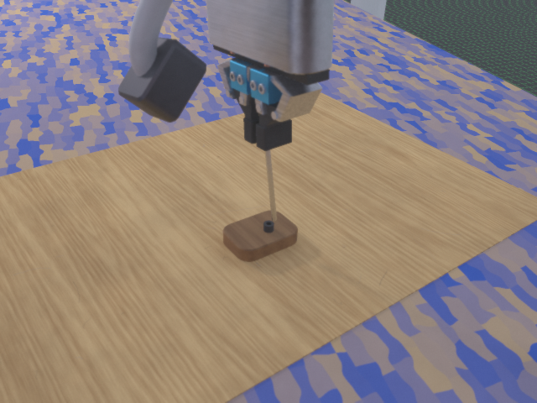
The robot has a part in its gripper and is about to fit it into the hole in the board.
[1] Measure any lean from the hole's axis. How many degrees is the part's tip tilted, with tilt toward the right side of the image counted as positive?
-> 7.3°
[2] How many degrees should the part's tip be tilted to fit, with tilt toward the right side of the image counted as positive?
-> -7.3°
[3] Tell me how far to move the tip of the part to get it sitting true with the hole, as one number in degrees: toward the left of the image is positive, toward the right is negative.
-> 7.3°
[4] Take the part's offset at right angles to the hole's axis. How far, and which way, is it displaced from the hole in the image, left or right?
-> 3.6 mm right
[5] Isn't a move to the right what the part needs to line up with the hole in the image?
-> No
